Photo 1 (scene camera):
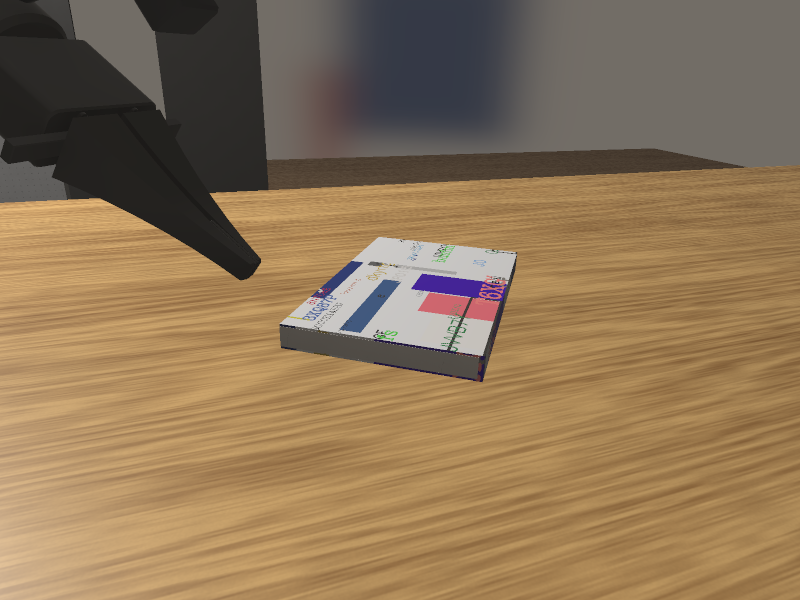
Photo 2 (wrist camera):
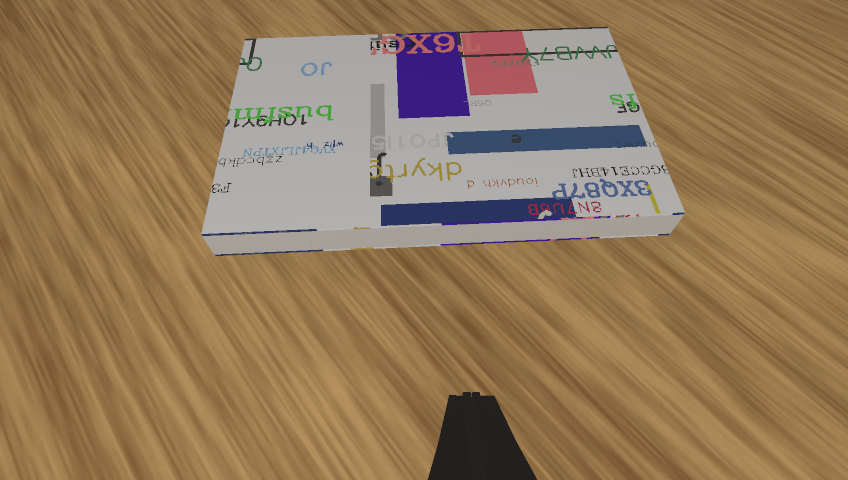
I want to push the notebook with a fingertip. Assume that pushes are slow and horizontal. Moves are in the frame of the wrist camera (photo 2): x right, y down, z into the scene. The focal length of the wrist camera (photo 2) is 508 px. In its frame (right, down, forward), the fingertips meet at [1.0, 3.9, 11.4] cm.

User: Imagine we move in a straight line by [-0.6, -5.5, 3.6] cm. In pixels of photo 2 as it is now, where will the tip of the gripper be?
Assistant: [437, 184]

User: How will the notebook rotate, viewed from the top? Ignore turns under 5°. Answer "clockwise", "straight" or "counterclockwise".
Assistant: straight
